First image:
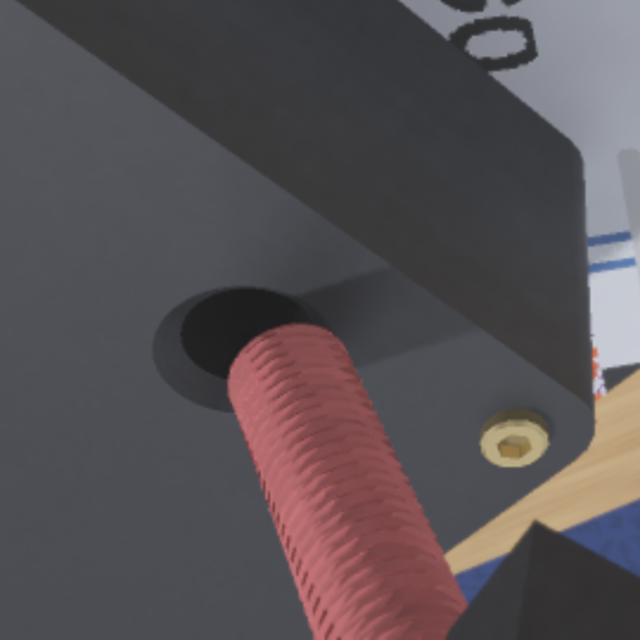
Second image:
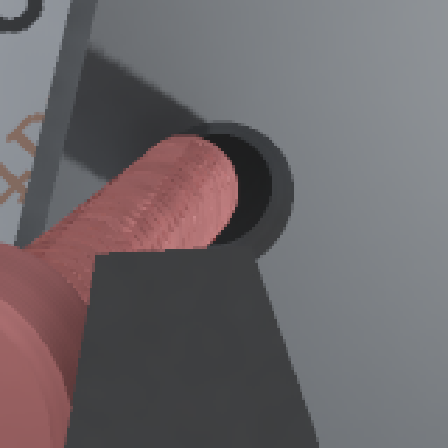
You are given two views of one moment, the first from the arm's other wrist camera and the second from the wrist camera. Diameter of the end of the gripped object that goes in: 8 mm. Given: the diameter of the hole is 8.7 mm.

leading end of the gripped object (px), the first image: [288, 372]
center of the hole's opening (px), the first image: [245, 351]
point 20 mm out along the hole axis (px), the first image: [203, 581]
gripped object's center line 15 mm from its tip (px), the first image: [339, 495]
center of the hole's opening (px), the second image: [216, 198]
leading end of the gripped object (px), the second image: [187, 188]
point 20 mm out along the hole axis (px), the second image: [238, 321]
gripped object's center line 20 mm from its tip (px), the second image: [102, 267]
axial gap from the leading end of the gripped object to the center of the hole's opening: 3.1 mm
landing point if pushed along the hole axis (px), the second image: [185, 172]
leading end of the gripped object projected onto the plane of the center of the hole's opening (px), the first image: [293, 340]

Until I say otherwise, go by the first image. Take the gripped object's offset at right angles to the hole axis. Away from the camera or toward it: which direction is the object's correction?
Away from the camera.

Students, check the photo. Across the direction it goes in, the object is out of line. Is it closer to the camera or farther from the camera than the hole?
Closer

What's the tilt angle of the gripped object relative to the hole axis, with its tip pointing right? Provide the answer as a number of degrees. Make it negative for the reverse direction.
-15

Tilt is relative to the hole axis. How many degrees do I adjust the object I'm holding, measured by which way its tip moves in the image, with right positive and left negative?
15°

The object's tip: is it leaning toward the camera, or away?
away

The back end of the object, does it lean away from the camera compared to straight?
No

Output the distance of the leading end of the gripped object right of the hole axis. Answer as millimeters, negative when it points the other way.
2.9

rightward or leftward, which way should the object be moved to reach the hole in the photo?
leftward

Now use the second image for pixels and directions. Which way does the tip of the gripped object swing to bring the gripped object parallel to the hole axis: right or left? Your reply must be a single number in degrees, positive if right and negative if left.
-17

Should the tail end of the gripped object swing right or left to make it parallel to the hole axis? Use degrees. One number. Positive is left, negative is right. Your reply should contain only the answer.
-17
